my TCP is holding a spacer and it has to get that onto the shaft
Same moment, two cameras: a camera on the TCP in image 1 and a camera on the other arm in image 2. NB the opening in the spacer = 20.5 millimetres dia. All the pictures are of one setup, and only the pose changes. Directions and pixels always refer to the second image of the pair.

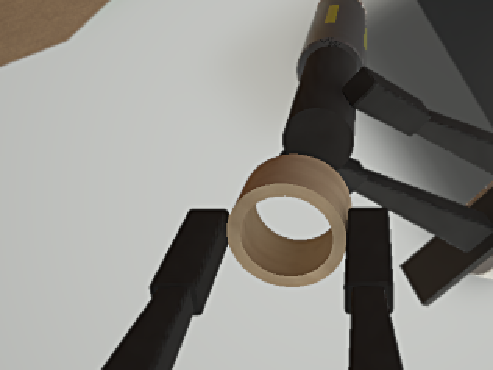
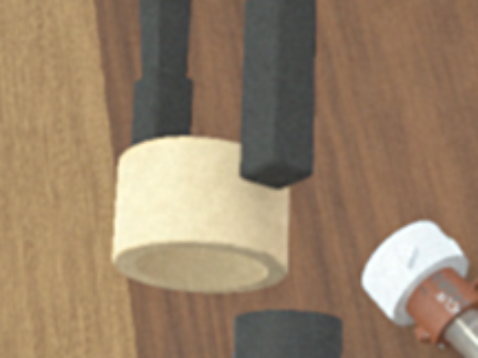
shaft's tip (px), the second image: x=288, y=320
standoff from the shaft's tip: 7.0 mm

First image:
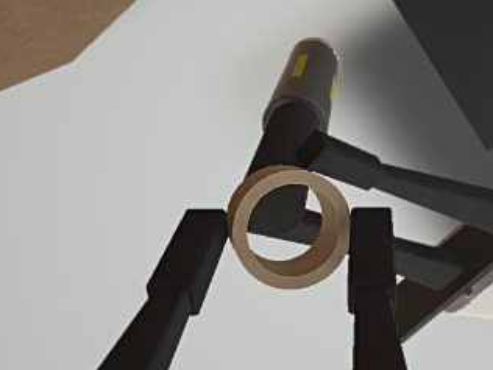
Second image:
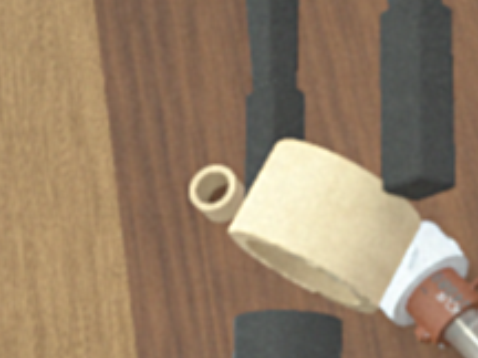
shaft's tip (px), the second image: x=288, y=320
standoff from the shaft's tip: 7.2 mm
